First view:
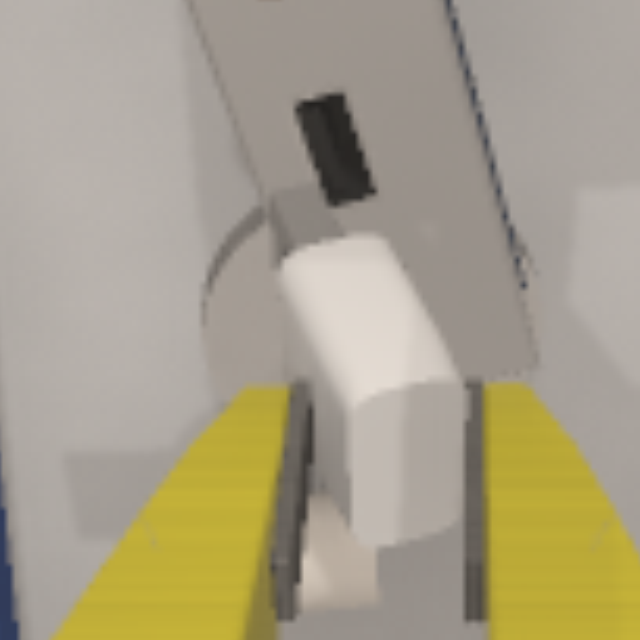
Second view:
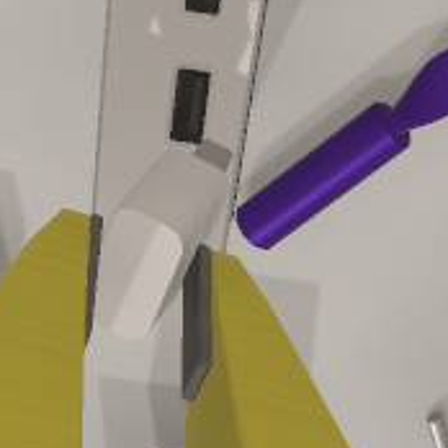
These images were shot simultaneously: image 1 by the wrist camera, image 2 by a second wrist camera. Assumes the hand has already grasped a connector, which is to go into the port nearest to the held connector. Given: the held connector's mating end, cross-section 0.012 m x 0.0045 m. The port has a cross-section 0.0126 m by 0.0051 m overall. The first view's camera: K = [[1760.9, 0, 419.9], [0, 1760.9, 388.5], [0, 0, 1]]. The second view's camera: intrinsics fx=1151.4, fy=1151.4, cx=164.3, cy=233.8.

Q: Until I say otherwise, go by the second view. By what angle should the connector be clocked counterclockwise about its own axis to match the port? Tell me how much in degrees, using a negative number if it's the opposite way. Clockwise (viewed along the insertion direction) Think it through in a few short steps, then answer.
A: Across its tip, its midline runs from (191, 172) to (219, 186)
Matched to the port, that would run from (190, 175) to (220, 183)
So it's rolled about 13° clockwise
So: 13
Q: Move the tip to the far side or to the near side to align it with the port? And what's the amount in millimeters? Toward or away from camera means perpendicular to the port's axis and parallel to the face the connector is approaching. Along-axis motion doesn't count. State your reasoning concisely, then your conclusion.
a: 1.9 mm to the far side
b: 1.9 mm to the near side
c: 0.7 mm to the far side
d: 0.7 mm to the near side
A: The second view: tip at (205, 179), port at (189, 106)
The first view: tip at (295, 239), port at (335, 151)
Let g be the gap along the axis, d the offset away from the second view's camera, and s the offset to the right in the second view
s ≈ 4.4 mm
In the second view it looks 9.5 mm out along the axis: 0.47 g + 0.88 d - 0.02 s = 9.5
In the first view it looks 7.5 mm out along the axis: 0.52 g - 0.85 d + 0.09 s = 7.5
Solving: g = 16.8 mm, d = 1.9 mm
So: b
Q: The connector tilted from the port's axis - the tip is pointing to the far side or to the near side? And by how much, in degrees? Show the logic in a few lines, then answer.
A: Tip at (205, 179)
30 mm back along its center line: (131, 272)
If it were straight, that would be at (181, 306)
The difference has a component of 18.7 px to the near side
At about 6.66 px/mm, that's 18.7 / 6.66 = 2.8 mm
Its back end leans asin(2.8 / 30) = 5° that way, so its tip points to the far side
So: far side, 5°
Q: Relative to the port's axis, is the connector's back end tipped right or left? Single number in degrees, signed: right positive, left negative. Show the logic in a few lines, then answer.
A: Tip at (205, 179)
30 mm back along its center line: (131, 272)
If it were straight, that would be at (181, 306)
The difference has a component of 55.7 px left
At about 8.33 px/mm, that's 55.7 / 8.33 = 6.7 mm
Its back end leans asin(6.7 / 30) = 13° that way, so its tip points right
So: -13
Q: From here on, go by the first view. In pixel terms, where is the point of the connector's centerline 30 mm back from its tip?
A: (404, 457)
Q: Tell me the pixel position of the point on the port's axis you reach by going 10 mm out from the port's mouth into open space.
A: (342, 206)
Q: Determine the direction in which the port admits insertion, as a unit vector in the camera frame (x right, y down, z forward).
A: [-0.10, -0.62, 0.77]
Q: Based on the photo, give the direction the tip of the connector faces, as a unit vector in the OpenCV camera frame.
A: [-0.33, -0.63, 0.70]
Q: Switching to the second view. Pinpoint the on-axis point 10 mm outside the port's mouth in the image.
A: (182, 138)
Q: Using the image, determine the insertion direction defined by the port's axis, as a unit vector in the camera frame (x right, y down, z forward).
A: [0.12, -0.55, 0.83]
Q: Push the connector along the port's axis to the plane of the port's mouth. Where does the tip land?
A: (215, 123)
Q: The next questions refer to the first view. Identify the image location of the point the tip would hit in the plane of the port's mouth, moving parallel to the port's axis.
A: (287, 143)
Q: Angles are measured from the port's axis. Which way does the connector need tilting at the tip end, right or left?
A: Right
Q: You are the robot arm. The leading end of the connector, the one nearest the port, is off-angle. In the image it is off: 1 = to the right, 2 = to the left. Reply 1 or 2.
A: 2
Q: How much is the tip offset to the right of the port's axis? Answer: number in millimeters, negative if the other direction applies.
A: -4.6
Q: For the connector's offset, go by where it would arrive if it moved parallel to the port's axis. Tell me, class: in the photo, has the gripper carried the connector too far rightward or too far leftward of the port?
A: It has carried it too far leftward.
